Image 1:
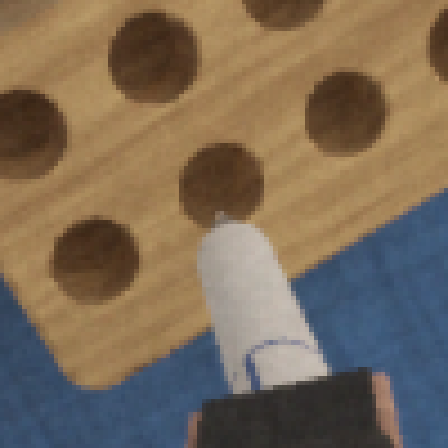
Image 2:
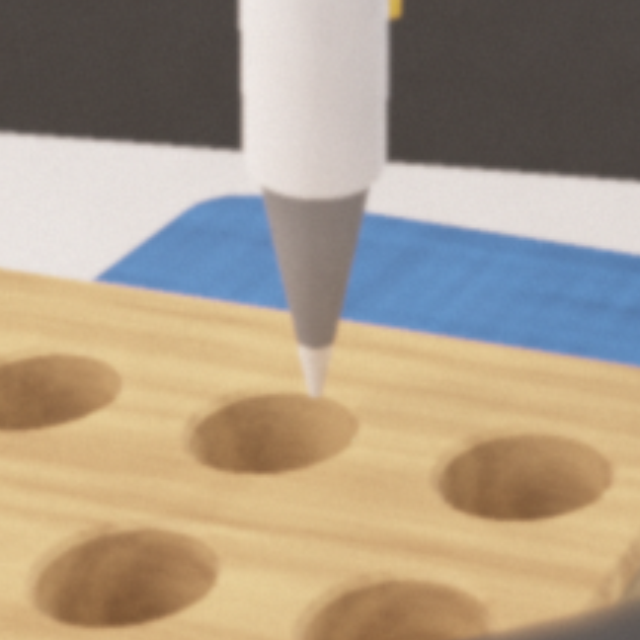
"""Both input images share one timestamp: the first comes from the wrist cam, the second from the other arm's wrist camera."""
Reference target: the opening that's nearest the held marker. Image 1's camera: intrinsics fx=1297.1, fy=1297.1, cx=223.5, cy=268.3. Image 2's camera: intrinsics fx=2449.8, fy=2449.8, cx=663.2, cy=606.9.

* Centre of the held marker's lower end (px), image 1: [219, 215]
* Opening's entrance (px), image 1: [222, 188]
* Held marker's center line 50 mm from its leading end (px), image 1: [252, 309]
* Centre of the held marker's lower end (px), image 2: [315, 393]
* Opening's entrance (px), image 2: [273, 427]
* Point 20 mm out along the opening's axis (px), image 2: [246, 242]
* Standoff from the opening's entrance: 2.7 mm
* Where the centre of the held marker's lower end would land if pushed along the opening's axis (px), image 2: [319, 416]
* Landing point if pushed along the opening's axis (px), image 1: [215, 212]
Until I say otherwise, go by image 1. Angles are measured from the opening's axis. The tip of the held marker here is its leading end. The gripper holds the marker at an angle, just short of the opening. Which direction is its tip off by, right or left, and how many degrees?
Right, 9.2 degrees
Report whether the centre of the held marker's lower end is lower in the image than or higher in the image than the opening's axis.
Lower
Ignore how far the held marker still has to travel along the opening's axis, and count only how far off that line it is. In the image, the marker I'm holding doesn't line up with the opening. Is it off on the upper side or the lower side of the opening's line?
lower
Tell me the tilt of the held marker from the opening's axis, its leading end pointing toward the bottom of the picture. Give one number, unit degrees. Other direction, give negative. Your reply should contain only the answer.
-1.5
